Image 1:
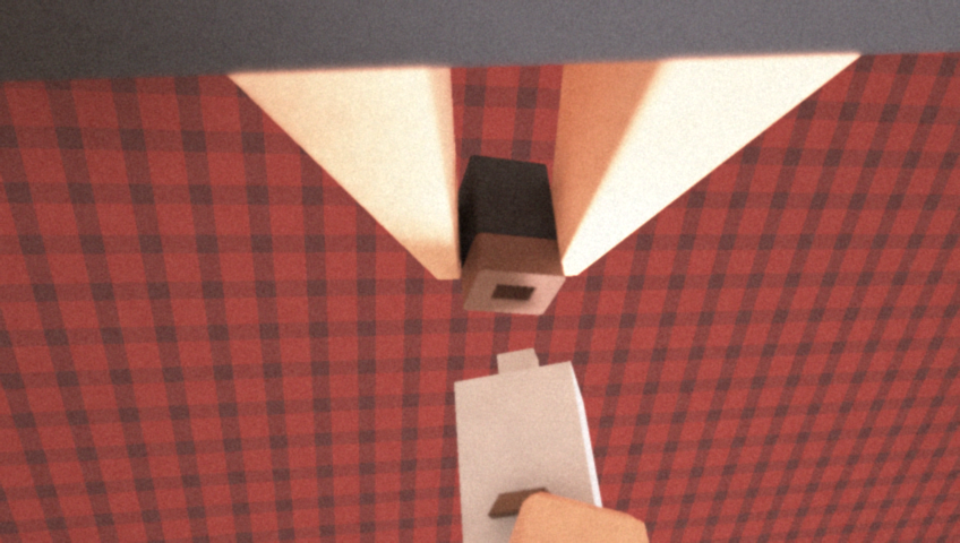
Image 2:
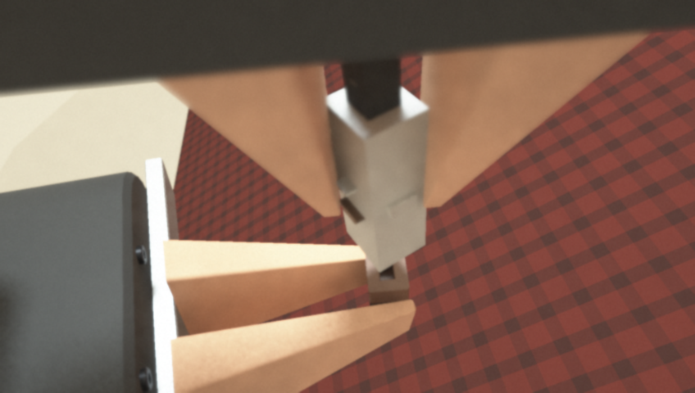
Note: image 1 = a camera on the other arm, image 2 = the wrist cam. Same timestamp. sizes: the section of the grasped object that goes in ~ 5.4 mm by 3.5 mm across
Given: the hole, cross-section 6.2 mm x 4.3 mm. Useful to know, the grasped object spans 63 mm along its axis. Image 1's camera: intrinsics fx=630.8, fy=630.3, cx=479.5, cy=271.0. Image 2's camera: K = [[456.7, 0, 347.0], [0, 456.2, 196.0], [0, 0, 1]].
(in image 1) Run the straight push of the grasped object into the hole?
No. Turn the grasped object 28 degrees clockwise, as seen from its tail end. Then push it straight in.

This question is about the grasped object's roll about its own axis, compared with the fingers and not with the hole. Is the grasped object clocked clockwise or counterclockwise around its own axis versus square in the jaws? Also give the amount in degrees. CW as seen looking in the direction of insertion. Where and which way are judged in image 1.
28 degrees counterclockwise

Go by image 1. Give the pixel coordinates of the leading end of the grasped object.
(517, 356)

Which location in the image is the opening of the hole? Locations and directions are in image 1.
(513, 293)

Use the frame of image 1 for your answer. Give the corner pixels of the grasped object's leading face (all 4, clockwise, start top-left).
(496, 354), (533, 347), (537, 358), (502, 364)

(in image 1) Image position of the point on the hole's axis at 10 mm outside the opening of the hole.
(519, 351)

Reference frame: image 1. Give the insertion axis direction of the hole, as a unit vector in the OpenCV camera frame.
[-0.07, -0.83, 0.55]

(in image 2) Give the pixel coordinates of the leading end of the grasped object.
(386, 250)

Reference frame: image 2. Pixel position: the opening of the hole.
(386, 270)

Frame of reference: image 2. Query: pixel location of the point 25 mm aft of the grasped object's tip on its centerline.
(381, 190)

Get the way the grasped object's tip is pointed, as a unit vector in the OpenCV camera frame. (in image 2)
[0.11, 0.65, 0.75]

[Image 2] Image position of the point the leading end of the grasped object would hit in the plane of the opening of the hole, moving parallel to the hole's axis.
(386, 271)

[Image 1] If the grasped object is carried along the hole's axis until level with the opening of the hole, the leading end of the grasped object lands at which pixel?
(510, 293)
